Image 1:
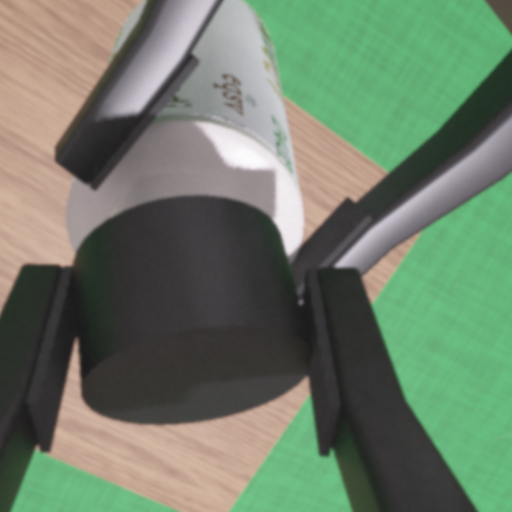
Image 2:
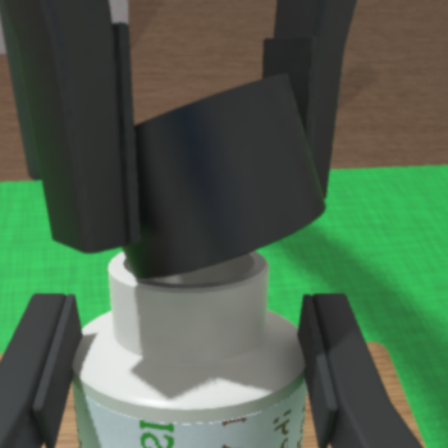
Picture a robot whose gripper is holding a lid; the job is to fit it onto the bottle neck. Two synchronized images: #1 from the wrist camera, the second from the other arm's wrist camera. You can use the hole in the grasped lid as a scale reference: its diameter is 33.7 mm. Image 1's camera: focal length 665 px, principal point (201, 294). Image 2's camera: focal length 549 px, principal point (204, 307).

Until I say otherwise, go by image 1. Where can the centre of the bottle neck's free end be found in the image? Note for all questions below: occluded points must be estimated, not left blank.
(181, 285)
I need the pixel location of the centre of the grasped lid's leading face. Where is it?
(179, 261)
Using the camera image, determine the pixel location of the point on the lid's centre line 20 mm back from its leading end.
(196, 363)
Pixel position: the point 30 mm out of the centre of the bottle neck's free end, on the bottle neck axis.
(173, 405)
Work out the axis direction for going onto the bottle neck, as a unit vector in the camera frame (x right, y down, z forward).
[0.02, -0.65, 0.76]
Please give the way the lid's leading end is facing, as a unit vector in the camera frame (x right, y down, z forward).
[-0.15, -0.85, 0.50]
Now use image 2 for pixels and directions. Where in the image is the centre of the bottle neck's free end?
(189, 260)
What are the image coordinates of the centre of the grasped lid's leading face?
(227, 240)
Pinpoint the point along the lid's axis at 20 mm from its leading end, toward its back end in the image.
(190, 133)
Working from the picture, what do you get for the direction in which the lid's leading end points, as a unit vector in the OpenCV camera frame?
[0.34, 0.91, 0.26]
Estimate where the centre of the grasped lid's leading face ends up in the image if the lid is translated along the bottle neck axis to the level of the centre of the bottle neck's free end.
(227, 274)
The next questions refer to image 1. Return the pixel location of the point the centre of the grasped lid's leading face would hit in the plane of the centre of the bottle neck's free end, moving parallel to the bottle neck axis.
(180, 239)
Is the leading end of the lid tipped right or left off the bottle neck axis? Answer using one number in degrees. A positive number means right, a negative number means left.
-11
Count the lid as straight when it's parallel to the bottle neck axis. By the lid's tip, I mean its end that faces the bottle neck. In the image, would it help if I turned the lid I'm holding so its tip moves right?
Yes
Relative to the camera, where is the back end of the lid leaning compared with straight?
Away from the camera
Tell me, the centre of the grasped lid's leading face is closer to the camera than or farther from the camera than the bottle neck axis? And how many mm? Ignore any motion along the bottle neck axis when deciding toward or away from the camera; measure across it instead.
closer, 11.2 mm
